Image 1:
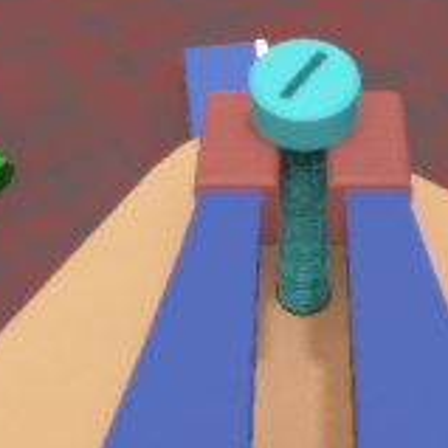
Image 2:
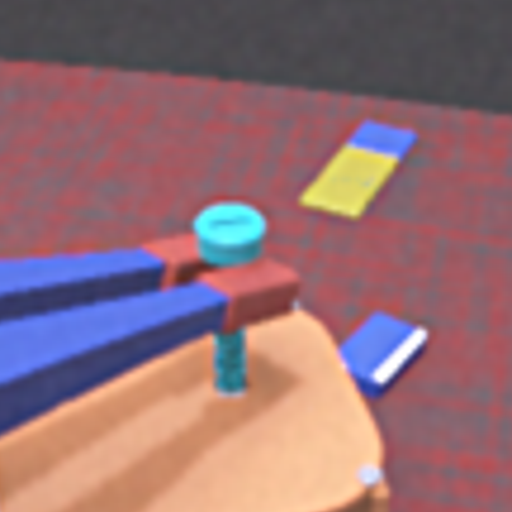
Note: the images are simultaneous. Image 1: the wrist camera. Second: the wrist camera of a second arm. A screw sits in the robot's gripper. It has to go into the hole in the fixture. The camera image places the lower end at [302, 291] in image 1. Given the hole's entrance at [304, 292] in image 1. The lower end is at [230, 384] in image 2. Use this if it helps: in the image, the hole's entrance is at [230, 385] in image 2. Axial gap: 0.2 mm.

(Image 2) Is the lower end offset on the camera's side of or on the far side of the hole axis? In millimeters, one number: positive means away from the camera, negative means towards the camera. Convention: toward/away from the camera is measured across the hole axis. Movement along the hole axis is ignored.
0.2
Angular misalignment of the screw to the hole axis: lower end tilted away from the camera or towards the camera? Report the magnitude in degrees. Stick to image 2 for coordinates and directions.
0 degrees
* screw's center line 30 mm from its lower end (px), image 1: [304, 112]
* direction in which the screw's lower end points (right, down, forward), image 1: [0.00, 0.80, 0.60]
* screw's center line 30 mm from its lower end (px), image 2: [230, 249]
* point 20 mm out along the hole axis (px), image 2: [230, 298]
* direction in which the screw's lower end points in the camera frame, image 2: [0.04, 0.77, 0.64]
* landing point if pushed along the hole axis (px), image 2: [230, 385]
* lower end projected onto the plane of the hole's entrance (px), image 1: [302, 291]
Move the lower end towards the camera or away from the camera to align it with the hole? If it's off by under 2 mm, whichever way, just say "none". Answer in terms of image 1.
none
